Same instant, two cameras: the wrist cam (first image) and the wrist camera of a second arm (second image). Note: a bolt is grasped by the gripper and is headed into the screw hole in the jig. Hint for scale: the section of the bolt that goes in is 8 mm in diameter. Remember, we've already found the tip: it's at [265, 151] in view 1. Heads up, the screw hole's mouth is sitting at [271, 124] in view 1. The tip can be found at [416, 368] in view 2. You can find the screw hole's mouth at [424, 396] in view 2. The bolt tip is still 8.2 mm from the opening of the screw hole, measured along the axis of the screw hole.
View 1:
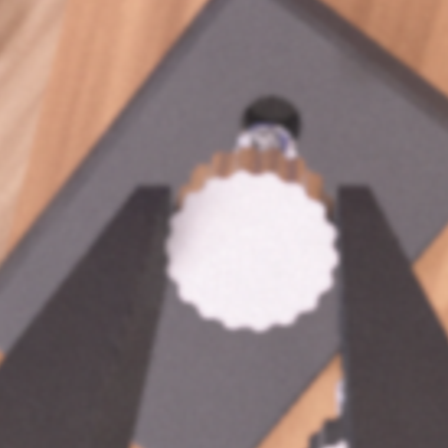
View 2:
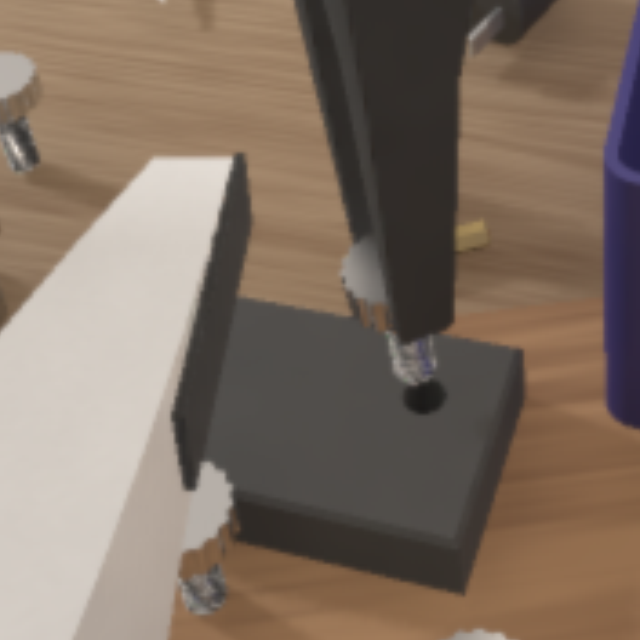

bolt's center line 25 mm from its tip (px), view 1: [253, 237]
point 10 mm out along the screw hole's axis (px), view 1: [269, 150]
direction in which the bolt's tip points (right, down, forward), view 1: [0.03, -0.25, 0.97]
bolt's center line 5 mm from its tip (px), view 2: [412, 350]
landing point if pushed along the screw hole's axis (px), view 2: [419, 395]
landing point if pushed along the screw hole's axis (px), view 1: [267, 130]
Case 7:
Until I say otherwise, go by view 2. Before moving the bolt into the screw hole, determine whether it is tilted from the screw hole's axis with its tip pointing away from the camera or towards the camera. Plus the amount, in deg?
towards, 1°
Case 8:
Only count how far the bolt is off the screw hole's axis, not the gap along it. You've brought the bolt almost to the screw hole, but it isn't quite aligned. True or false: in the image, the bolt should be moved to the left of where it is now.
False
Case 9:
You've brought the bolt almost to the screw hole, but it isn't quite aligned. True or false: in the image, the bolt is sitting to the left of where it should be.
True
